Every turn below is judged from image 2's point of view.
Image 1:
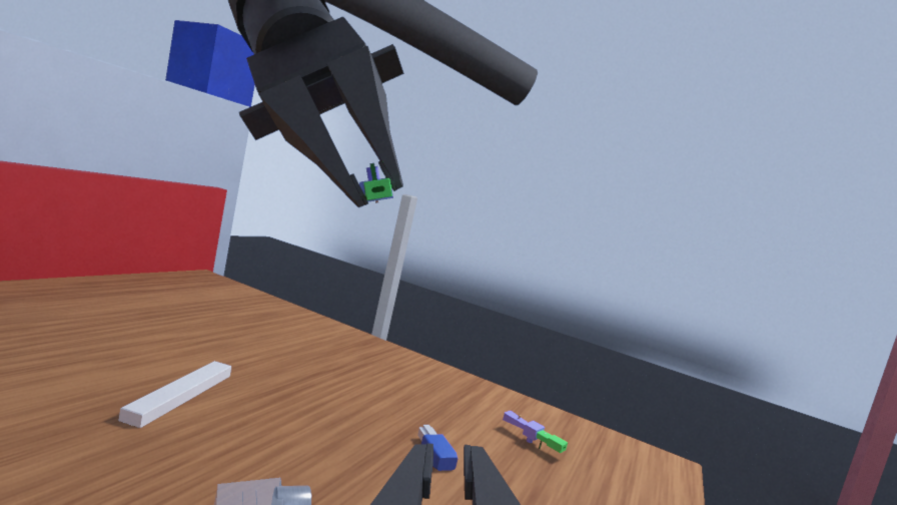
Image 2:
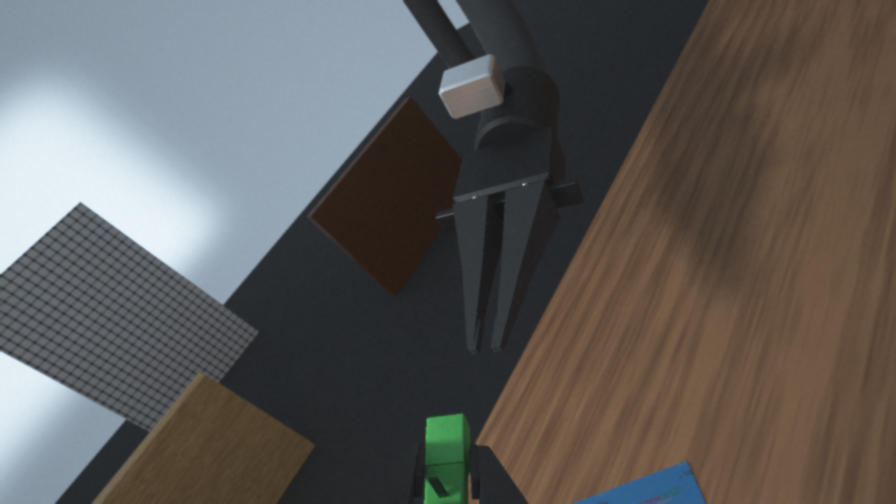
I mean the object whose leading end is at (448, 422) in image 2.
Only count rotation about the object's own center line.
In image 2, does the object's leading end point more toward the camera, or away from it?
Away

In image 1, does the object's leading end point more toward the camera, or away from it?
Toward

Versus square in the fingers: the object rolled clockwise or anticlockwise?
Anticlockwise
